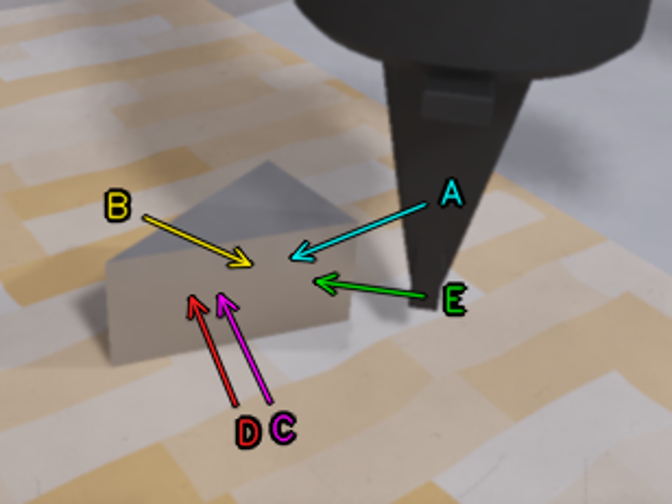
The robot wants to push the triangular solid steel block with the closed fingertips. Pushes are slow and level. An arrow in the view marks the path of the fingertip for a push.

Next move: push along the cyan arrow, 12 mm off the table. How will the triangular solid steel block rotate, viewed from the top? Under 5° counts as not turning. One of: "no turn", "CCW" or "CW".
no turn
